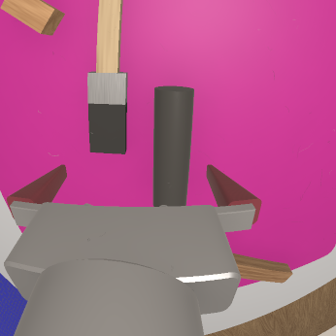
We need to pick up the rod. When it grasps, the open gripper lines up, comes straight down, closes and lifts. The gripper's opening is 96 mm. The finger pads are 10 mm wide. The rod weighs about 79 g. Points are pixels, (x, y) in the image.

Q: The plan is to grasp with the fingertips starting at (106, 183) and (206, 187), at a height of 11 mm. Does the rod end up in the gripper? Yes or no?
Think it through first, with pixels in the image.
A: Way in: clear.
The fingers overlap it by 21 mm from their tips.
Width at the pads: 32 mm
Once gripped, the pads press on it head-on.
Weight: about 79 g
Center of mass: (171, 151), 39 mm horizontally from the middle of where it's gripped
The pads can hold that.
Answer: Yes
